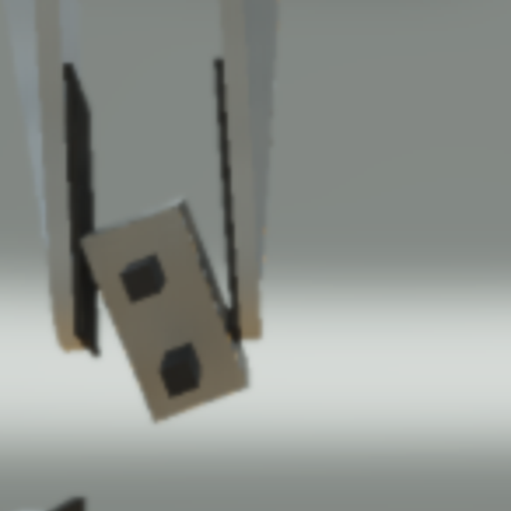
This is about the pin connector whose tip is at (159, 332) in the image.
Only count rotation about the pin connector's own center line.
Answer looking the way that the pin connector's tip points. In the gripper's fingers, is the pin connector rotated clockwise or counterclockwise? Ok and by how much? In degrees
clockwise, 17°

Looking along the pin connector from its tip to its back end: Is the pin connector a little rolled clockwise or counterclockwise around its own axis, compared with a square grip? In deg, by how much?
counterclockwise, 17°
